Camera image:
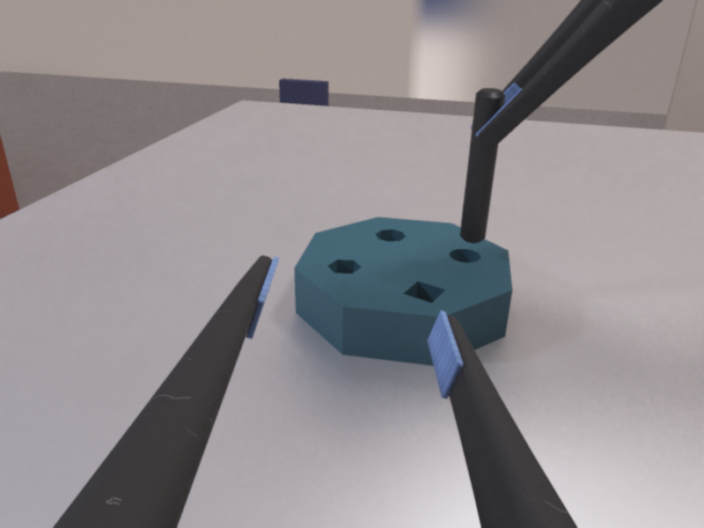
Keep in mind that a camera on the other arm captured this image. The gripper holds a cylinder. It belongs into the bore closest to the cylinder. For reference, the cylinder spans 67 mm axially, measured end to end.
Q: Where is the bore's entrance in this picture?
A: (464, 255)
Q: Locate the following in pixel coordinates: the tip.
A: (472, 239)
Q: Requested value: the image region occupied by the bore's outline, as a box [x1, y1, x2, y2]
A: [449, 248, 480, 262]
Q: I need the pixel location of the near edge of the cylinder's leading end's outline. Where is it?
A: (471, 243)
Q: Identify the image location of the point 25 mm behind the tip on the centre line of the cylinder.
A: (478, 188)
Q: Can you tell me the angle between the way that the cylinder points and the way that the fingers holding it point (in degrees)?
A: 40.9 deg
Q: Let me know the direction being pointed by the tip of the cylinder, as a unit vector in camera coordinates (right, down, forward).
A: [-0.01, 0.87, 0.49]
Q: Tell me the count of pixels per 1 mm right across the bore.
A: 2.2
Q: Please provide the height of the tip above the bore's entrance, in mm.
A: 10.5 mm
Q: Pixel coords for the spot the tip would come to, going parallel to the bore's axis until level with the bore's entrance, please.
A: (469, 259)
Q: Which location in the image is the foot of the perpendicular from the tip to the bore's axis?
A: (467, 235)
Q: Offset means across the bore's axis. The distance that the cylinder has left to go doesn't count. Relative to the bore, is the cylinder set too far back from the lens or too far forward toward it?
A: Too far forward toward the lens, 3.6 mm.
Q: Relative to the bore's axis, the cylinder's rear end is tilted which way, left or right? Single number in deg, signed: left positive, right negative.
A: -0.5
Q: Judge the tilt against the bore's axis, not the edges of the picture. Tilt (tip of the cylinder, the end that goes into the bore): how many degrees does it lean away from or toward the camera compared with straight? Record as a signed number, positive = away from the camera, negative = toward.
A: 2.4°
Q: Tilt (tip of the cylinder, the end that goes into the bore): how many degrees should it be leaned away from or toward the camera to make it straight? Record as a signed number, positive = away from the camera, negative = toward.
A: -2.4°
